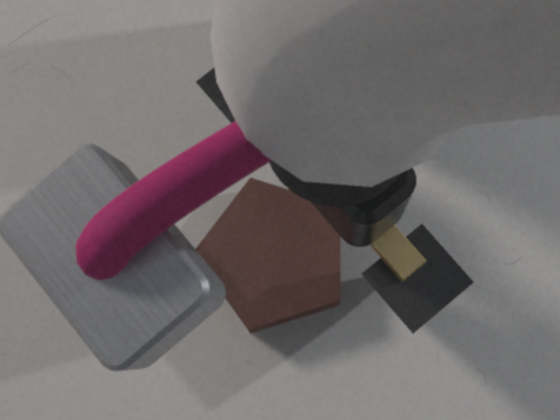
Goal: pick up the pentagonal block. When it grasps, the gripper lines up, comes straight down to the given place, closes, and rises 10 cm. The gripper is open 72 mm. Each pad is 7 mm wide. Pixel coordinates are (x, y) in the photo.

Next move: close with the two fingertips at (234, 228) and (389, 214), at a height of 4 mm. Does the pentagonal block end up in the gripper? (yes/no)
no
